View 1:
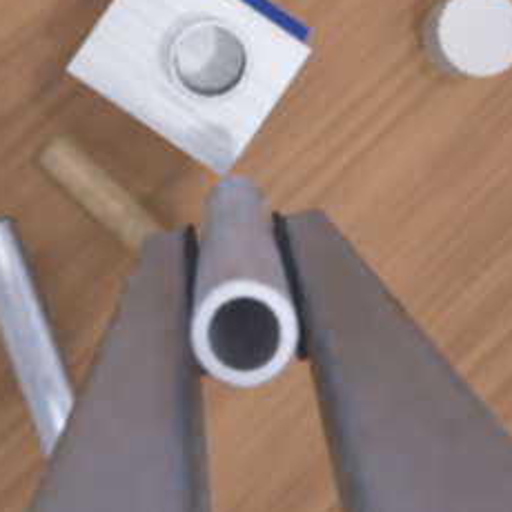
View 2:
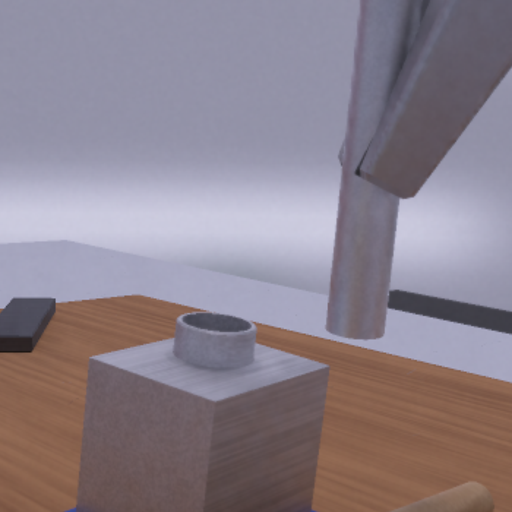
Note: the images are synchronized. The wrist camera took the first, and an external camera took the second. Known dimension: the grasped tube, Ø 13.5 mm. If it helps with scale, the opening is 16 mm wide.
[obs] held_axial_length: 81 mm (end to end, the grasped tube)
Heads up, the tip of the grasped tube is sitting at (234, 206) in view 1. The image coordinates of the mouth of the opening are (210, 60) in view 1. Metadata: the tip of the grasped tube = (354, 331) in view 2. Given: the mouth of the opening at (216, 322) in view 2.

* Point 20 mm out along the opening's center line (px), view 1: (211, 66)
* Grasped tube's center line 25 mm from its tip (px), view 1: (236, 232)
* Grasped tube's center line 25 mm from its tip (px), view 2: (366, 225)
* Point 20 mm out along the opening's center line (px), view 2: (226, 236)
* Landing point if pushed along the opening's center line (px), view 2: (354, 332)
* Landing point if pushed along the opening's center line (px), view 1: (234, 206)
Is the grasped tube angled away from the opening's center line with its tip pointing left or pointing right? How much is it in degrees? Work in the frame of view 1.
1° right
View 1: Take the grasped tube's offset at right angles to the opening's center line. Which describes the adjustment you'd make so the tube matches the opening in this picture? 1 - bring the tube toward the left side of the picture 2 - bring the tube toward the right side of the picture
1
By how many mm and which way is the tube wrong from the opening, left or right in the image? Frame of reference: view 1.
5 mm right
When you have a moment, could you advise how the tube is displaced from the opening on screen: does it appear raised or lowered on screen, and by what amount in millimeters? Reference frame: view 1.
Lowered, 32 mm
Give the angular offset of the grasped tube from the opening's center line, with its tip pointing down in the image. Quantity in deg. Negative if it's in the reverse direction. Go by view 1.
1
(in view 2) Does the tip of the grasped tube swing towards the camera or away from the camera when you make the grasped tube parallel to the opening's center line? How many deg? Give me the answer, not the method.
1° towards
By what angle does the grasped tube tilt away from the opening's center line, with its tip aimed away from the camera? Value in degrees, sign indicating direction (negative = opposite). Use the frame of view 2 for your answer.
1
